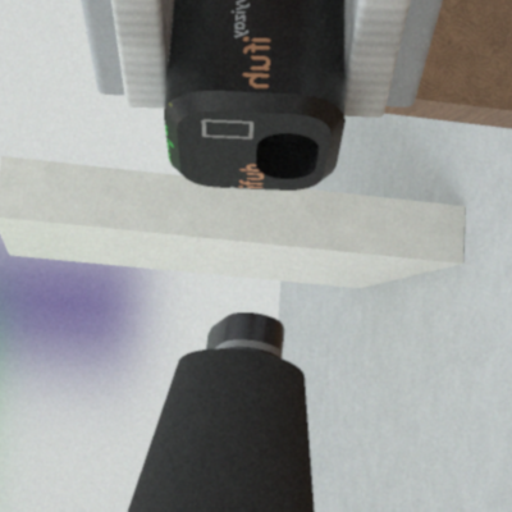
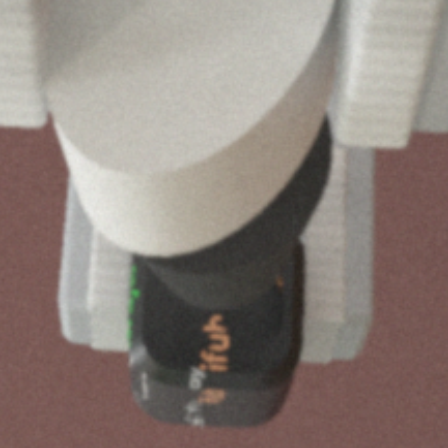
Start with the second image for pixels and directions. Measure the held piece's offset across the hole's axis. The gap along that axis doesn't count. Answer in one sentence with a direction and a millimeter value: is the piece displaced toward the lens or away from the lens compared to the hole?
It is displaced 2.9 mm toward the lens.
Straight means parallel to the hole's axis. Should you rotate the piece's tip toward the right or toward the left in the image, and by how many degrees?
Toward the left, 5°
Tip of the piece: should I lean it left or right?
Left.
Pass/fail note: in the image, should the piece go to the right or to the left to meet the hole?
To the right
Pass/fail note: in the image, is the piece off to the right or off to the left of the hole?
Off to the left
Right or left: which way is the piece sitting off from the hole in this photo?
left
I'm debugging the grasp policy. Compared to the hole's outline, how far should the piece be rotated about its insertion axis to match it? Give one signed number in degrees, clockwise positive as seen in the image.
-23°
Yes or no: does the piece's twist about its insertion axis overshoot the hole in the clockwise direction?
Yes
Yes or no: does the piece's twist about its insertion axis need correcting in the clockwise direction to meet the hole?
No
